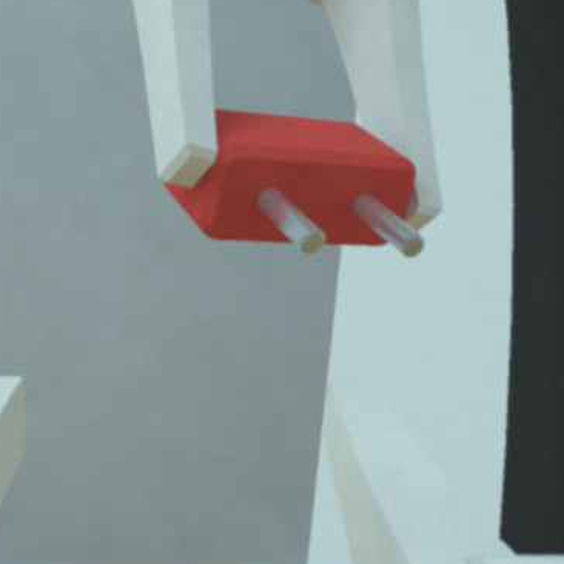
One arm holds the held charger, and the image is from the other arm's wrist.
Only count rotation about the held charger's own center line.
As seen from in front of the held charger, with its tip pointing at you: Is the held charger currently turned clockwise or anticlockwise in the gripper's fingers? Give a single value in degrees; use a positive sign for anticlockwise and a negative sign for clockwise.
9
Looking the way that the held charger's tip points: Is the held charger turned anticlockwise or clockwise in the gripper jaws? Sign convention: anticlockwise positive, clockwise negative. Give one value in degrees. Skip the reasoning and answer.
-9
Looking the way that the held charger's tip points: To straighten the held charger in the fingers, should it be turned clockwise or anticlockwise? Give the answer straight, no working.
anticlockwise
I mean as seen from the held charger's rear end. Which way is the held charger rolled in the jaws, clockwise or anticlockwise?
clockwise
